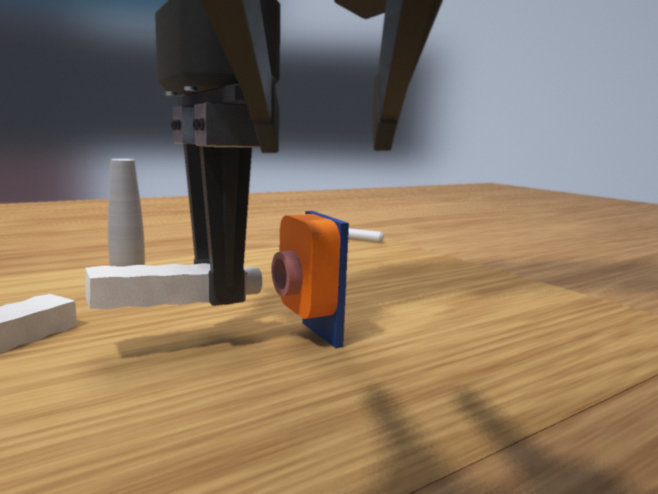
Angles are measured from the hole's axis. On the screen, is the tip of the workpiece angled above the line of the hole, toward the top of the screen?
No

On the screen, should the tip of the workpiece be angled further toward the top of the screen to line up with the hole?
Yes

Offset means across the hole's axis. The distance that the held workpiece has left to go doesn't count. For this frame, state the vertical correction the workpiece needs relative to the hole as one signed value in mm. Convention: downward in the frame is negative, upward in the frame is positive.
+2.0 mm

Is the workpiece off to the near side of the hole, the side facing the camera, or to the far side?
far

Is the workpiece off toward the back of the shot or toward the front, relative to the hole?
Toward the back

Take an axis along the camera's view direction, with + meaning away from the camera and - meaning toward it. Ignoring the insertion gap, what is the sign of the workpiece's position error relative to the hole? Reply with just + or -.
+
